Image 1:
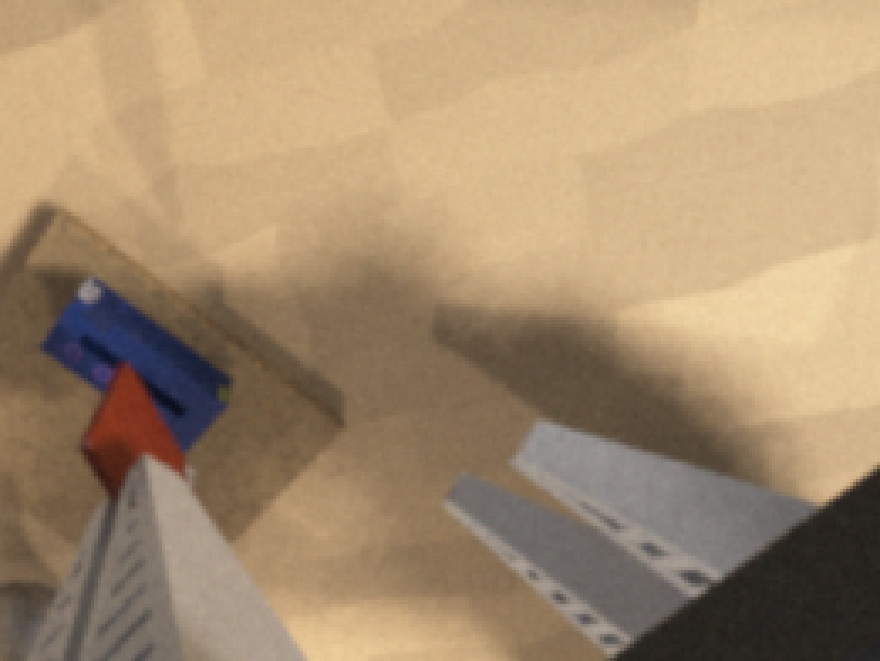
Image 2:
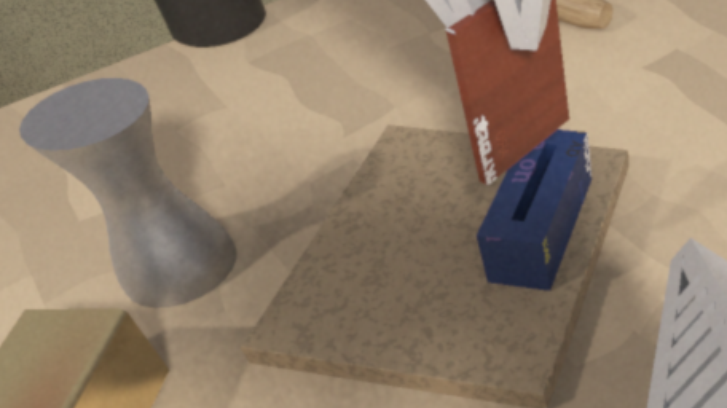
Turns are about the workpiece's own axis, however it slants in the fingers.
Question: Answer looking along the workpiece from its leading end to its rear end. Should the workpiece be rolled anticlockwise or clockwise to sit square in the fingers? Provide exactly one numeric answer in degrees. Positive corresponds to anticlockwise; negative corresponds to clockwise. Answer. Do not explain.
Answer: -24

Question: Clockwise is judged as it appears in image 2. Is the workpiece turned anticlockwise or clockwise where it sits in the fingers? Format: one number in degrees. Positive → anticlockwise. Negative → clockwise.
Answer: -24

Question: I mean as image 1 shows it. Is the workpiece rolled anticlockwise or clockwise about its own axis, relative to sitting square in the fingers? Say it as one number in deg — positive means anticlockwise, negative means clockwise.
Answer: -24

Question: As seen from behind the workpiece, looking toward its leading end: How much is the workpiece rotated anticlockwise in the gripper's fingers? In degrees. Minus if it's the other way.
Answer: -24
